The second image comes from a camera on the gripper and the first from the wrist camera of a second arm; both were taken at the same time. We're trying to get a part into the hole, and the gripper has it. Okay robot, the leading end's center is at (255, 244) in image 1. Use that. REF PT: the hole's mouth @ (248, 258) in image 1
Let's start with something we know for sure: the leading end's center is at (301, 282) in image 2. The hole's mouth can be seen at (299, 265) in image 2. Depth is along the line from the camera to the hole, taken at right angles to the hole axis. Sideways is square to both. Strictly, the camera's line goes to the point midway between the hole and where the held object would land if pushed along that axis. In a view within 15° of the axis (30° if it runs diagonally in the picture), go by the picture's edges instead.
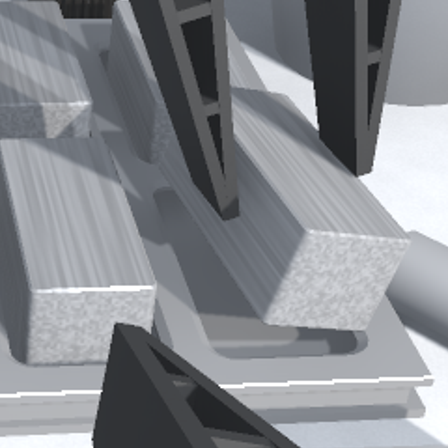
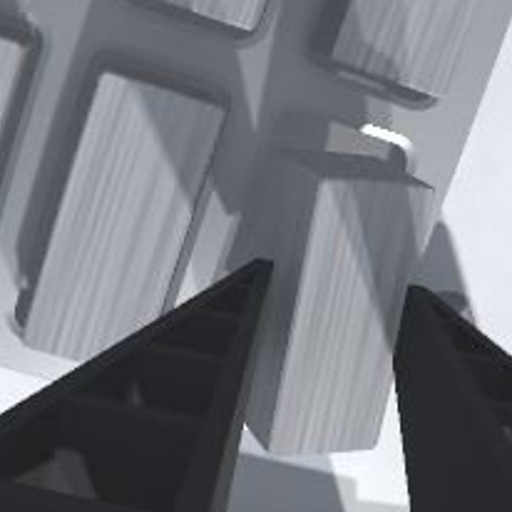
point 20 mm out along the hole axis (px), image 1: (261, 185)
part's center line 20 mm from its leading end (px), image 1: (289, 170)
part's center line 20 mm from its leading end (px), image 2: (342, 318)
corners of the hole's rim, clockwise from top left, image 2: (281, 105), (414, 149), (317, 408), (188, 376)
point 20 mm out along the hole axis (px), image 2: (318, 294)
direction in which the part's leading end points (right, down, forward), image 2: [-0.46, -0.27, 0.85]
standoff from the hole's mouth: 5.6 mm
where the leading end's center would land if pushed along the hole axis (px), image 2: (296, 274)
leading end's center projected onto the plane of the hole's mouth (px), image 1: (251, 264)
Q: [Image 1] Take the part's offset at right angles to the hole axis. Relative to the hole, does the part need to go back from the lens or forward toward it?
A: Back from the lens, 2.1 mm.
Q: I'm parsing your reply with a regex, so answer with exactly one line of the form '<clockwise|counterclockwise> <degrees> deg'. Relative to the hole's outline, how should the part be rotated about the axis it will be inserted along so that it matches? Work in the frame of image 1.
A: clockwise 10 deg
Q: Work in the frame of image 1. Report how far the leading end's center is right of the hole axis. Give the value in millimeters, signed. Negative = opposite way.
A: 0.9
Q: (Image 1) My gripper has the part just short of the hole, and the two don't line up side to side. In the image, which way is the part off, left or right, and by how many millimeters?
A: Right, 0.9 mm
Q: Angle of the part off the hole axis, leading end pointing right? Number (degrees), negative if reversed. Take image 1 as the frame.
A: -13
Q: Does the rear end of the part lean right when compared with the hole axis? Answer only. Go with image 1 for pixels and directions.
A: yes
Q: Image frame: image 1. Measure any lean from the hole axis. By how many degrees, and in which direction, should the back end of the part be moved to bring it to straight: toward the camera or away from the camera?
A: 6°, toward the camera
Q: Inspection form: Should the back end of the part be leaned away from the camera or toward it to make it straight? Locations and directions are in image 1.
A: The back end should be leaned 6° toward the camera.
